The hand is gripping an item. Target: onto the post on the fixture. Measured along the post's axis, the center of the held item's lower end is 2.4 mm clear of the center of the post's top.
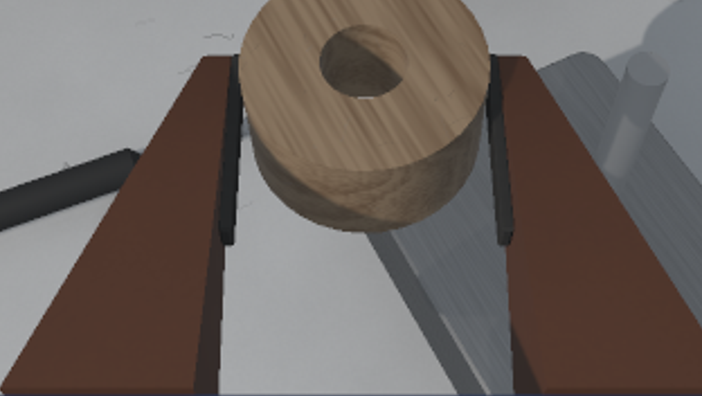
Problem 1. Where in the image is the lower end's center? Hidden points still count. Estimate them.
(365, 130)
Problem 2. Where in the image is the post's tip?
(648, 68)
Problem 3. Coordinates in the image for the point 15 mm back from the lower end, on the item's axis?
(364, 70)
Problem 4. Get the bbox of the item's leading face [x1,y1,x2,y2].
[252, 38, 478, 233]
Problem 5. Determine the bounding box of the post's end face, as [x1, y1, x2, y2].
[627, 51, 670, 85]
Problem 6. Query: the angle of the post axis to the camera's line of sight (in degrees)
38°
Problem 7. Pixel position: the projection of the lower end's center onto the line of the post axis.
(652, 59)
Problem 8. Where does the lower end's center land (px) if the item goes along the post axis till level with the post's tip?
(365, 139)
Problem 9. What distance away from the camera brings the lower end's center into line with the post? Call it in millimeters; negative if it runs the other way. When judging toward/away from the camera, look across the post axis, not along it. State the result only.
22.1
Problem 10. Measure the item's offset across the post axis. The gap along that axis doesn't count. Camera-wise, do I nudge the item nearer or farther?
farther
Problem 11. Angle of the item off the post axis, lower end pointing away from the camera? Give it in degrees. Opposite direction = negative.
1
